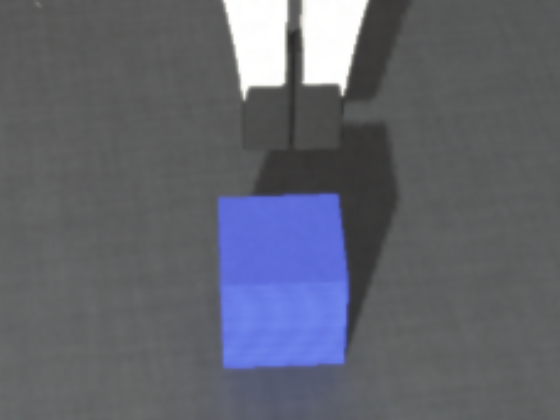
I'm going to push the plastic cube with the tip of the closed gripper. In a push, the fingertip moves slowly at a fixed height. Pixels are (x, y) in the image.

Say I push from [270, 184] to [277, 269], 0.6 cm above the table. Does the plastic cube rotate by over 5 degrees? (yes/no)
no
